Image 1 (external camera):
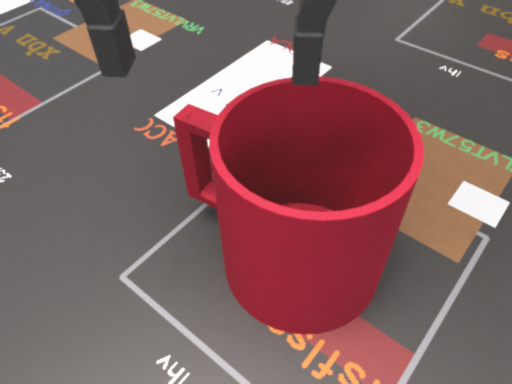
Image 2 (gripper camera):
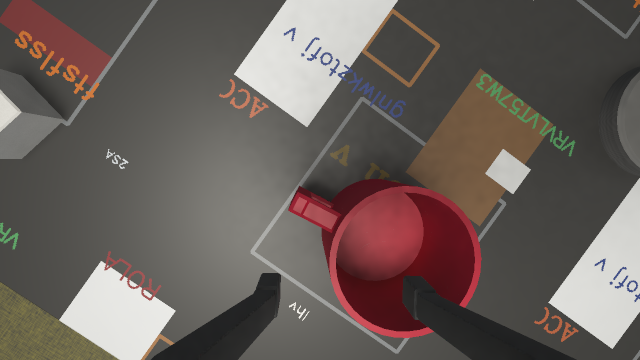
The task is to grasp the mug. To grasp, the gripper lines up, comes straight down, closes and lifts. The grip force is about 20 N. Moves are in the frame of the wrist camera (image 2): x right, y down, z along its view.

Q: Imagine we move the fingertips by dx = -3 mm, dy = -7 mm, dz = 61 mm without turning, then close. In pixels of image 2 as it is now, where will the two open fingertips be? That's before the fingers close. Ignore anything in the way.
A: (285, 247) and (374, 249)

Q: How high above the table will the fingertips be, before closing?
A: 59 mm

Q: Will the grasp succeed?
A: Yes

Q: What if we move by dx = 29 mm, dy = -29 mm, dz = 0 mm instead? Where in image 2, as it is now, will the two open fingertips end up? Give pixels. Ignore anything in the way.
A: (345, 221) and (466, 224)

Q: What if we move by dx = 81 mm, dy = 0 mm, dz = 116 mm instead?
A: (402, 242) and (473, 244)
